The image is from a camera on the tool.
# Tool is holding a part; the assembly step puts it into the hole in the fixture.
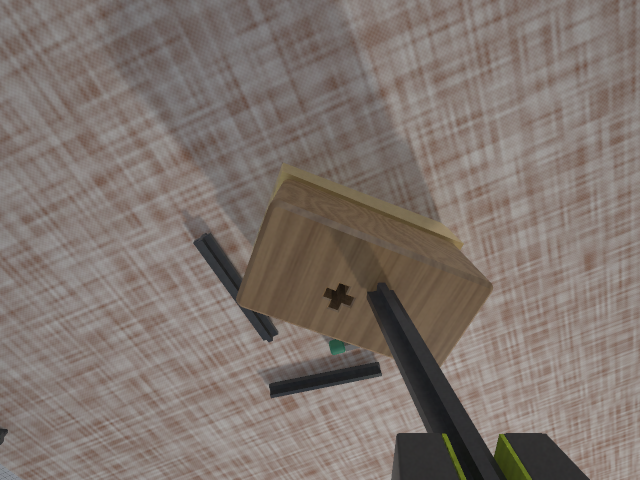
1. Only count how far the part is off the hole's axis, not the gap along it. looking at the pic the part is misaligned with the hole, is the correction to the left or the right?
to the left
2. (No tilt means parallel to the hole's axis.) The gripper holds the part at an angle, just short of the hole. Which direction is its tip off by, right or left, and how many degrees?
Left, 8 degrees
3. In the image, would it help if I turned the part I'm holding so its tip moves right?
Yes
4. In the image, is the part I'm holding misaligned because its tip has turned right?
No
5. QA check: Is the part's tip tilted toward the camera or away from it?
The tip is tilted 6° toward the camera.
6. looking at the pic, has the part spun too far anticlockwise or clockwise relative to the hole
anticlockwise
